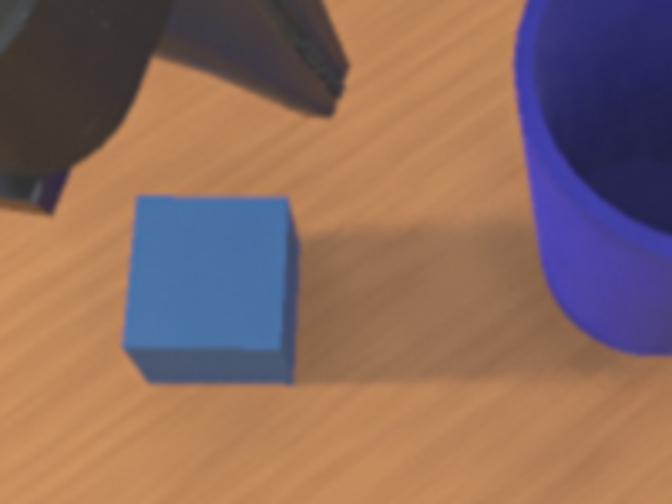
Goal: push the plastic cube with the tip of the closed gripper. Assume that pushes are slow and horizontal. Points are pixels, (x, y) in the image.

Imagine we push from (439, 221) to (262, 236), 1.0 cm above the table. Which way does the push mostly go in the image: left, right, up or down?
left

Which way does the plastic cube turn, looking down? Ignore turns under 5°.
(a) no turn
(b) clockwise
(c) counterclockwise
c
